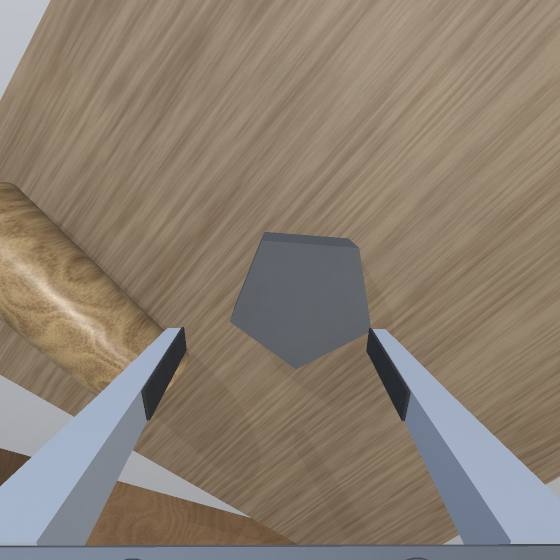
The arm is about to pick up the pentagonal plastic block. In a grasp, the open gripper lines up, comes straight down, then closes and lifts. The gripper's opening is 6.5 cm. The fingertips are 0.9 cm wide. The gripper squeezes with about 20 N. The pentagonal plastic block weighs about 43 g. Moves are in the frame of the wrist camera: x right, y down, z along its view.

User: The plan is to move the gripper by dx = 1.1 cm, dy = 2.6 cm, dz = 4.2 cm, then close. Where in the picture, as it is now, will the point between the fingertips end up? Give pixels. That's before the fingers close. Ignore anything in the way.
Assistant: [300, 373]

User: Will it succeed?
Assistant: No.
